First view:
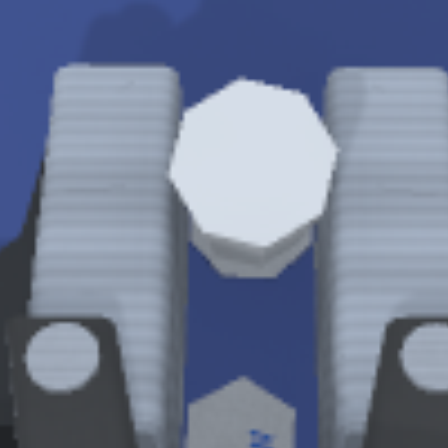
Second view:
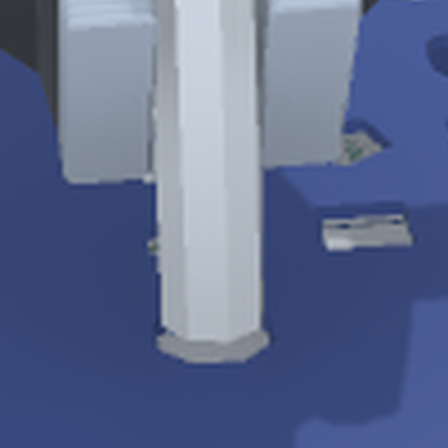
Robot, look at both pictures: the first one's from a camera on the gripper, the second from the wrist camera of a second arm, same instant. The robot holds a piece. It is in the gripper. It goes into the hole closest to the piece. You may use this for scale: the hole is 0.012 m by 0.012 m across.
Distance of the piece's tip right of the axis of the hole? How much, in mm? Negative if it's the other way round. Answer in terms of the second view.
0.0
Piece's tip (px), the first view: (251, 209)
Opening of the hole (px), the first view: (251, 215)
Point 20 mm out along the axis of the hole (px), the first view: (251, 200)
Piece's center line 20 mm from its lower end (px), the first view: (252, 193)
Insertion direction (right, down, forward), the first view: [-0.04, 0.17, 0.99]
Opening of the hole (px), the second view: (213, 331)
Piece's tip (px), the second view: (213, 316)
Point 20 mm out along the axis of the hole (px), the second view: (208, 163)
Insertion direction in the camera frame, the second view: [0.01, 0.83, 0.55]
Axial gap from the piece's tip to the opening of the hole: 2.2 mm
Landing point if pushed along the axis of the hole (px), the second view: (213, 334)
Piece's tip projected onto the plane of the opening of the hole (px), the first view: (251, 210)
